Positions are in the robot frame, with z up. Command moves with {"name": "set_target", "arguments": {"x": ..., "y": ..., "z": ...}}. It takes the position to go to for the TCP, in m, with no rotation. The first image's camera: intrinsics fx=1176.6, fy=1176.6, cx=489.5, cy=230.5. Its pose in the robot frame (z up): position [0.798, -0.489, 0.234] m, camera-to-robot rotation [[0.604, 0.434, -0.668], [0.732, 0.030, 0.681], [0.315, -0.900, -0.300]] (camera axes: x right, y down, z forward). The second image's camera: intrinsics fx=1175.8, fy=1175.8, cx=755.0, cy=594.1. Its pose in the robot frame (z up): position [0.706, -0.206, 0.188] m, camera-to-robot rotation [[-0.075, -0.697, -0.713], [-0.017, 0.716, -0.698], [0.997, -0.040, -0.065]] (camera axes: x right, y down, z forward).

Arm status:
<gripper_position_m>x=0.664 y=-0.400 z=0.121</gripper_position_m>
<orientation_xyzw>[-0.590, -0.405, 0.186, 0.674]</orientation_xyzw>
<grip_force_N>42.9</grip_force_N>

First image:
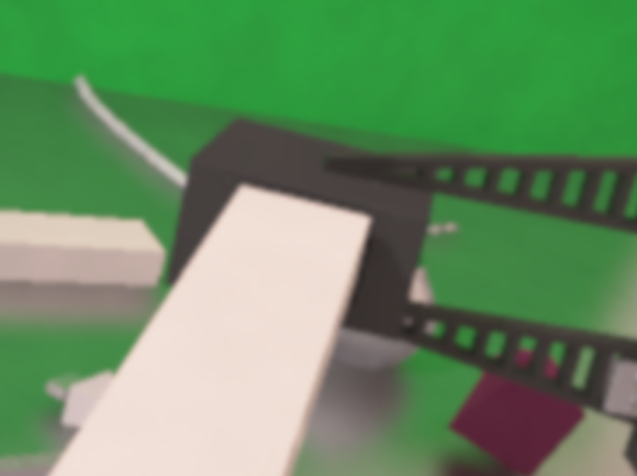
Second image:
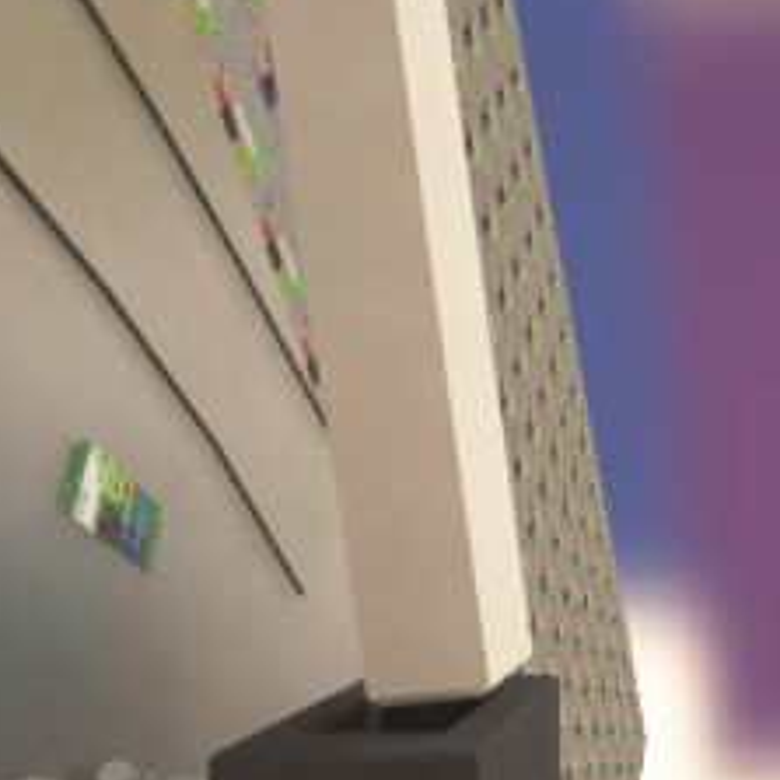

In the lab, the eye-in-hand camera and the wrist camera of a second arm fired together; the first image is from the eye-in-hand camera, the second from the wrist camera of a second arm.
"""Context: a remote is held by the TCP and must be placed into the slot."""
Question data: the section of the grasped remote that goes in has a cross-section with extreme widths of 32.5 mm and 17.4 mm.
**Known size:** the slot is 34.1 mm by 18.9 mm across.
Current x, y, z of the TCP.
x=0.664 y=-0.400 z=0.121
